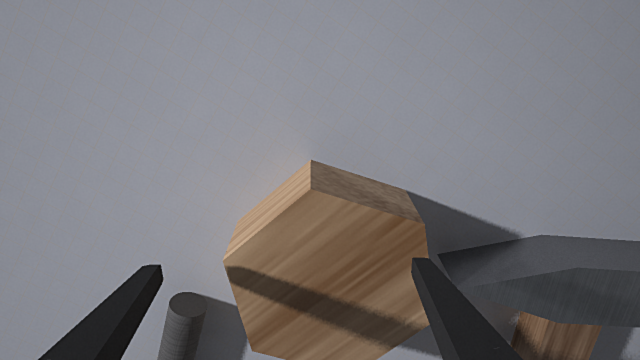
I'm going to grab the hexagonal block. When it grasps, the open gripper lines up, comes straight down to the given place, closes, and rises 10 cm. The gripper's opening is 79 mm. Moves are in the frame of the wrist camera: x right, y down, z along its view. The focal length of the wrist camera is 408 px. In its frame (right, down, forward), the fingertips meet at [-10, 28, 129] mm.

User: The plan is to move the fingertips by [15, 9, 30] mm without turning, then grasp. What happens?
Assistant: It's held firmly, and lifts cleanly.

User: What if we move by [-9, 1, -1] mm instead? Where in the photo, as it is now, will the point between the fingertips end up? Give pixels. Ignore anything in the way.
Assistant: [258, 271]

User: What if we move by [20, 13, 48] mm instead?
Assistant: [343, 273]

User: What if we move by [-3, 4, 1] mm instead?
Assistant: [278, 279]

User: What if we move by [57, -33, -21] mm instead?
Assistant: [494, 159]

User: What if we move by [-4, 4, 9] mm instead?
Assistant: [276, 274]

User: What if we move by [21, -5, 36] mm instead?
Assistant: [345, 237]
